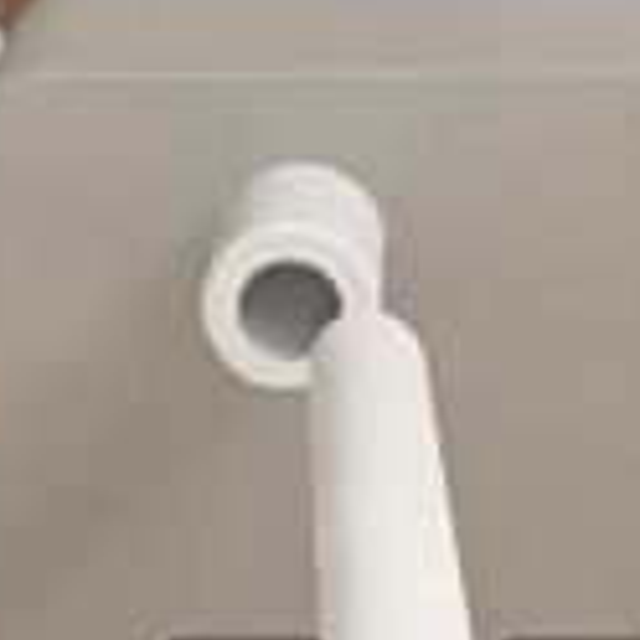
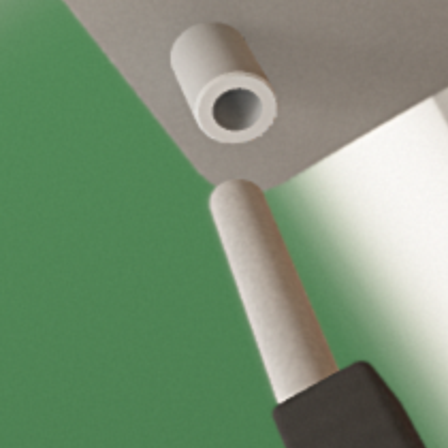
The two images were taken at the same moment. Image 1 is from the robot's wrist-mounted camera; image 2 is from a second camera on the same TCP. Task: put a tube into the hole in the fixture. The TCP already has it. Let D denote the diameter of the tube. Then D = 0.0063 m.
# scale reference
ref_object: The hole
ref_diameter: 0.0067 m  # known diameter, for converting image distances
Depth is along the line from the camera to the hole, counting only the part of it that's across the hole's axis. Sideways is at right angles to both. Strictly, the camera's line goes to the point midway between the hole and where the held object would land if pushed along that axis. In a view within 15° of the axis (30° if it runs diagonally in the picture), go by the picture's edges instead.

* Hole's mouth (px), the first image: (290, 310)
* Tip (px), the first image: (366, 367)
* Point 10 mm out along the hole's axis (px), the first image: (281, 365)
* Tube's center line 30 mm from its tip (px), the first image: (388, 579)
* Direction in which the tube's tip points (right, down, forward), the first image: [-0.08, -0.18, 0.98]
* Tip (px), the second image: (237, 202)
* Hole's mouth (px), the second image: (237, 109)
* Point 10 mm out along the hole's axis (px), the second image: (260, 154)
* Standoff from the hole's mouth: 2.20 cm
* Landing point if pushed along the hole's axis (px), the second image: (188, 97)
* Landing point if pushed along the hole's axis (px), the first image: (375, 246)
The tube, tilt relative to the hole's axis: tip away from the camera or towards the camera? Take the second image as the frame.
Away
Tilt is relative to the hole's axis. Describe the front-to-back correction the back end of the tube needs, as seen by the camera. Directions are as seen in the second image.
Leaning away from the camera
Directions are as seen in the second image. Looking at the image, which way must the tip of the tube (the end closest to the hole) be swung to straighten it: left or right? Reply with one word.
left
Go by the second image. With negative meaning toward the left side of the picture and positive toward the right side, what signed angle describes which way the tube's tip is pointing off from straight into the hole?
+2°
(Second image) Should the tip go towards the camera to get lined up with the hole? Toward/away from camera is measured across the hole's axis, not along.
No
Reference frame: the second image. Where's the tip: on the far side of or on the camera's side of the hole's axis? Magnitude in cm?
Camera's side, 0.46 cm
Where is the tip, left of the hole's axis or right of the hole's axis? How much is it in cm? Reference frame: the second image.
Left, 0.50 cm
